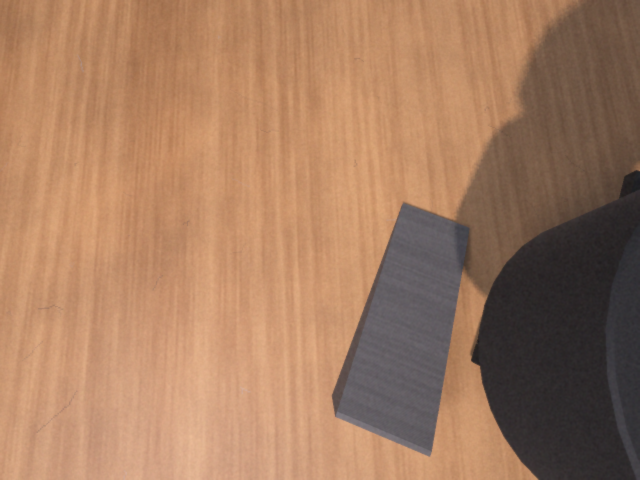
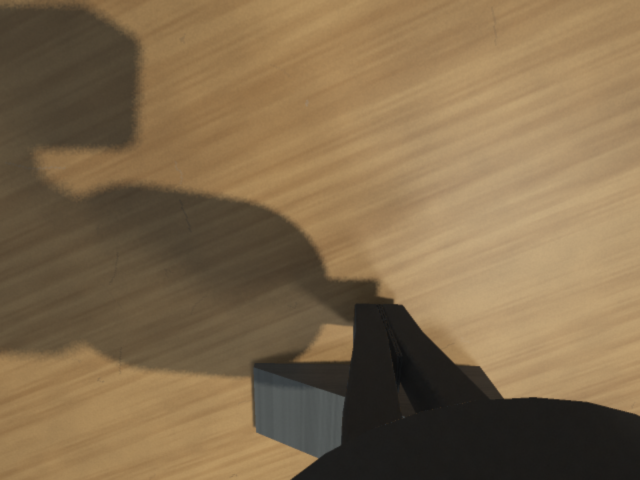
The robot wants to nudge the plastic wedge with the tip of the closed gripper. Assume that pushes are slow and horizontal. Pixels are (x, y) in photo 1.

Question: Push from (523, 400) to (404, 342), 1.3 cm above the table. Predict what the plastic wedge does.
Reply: It slides along with almost no turn.
